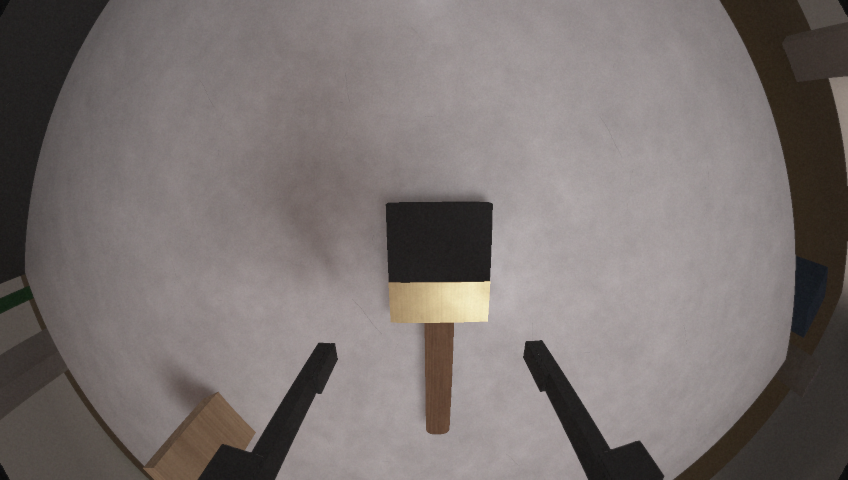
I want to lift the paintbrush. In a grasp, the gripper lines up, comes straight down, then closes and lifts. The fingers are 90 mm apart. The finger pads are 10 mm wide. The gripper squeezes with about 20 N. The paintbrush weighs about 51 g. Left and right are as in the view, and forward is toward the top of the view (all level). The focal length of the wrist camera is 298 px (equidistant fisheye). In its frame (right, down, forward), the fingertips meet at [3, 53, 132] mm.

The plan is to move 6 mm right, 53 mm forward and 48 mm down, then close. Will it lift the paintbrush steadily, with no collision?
Yes
